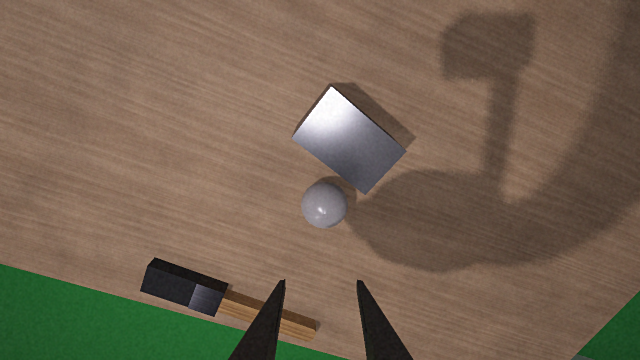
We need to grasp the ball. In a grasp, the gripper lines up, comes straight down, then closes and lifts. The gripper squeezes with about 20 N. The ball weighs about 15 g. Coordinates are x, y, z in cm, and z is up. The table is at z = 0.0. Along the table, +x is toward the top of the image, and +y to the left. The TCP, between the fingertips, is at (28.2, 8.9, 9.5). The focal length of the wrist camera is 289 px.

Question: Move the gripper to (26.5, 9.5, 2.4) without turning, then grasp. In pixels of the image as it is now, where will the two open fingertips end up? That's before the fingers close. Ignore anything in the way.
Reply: (289, 237) and (338, 237)

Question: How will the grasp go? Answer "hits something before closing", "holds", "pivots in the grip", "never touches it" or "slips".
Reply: never touches it

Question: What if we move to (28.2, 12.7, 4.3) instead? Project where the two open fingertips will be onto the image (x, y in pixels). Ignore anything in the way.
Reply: (240, 232) and (294, 232)

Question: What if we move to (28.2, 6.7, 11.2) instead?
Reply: (327, 308) and (406, 309)

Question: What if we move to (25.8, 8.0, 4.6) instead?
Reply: (307, 263) and (360, 264)

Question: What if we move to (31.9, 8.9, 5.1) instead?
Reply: (291, 188) and (351, 188)

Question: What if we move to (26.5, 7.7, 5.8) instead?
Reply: (310, 265) and (366, 265)

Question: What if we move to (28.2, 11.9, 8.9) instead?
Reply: (232, 276) and (301, 276)
